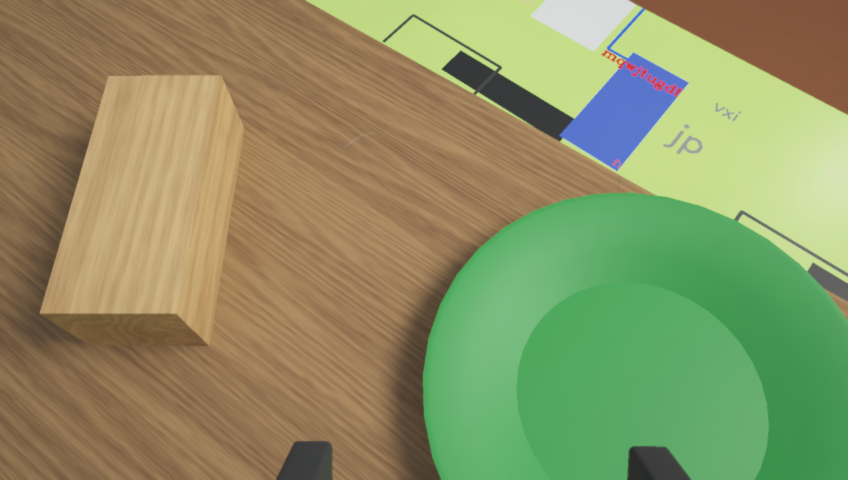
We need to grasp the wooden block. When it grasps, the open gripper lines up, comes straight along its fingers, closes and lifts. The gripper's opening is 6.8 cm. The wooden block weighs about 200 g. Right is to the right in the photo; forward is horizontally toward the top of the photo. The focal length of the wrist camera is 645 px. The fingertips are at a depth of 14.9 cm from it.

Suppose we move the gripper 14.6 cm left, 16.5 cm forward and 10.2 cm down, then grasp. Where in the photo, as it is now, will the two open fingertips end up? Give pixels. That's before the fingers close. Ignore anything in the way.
(86, 143) and (223, 143)

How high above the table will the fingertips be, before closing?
3.7 cm

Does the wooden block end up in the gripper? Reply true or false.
true

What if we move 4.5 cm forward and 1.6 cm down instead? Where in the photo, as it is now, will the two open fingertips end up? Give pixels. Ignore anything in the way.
(351, 307) and (591, 310)

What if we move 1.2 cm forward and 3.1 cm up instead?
(314, 381) and (659, 386)

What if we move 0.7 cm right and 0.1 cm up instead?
(362, 464) and (657, 469)
